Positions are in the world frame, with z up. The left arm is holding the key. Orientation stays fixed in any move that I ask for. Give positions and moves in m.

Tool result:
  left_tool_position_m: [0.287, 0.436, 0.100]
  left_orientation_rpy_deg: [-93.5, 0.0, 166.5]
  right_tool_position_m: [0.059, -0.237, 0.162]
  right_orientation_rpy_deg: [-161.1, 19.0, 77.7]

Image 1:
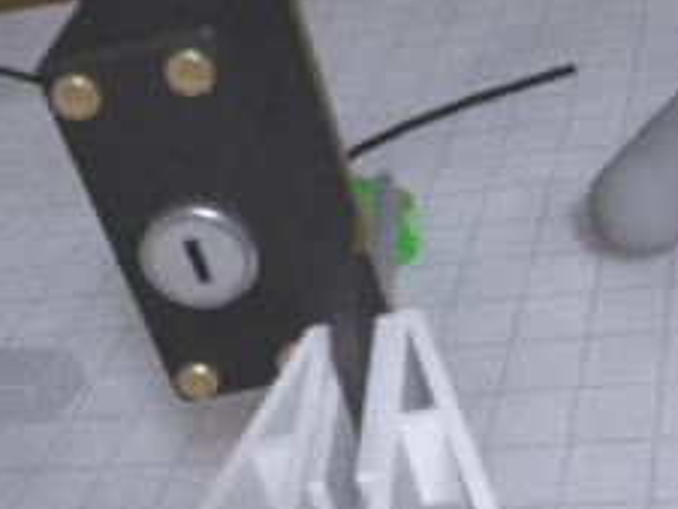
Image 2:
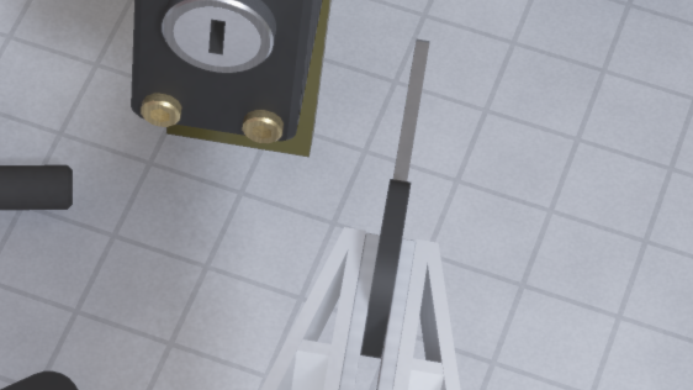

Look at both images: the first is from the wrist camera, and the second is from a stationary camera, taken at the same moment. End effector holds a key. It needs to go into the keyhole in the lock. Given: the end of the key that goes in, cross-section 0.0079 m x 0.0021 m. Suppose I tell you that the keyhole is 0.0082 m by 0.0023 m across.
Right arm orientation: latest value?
[-161.1, 19.0, 77.7]
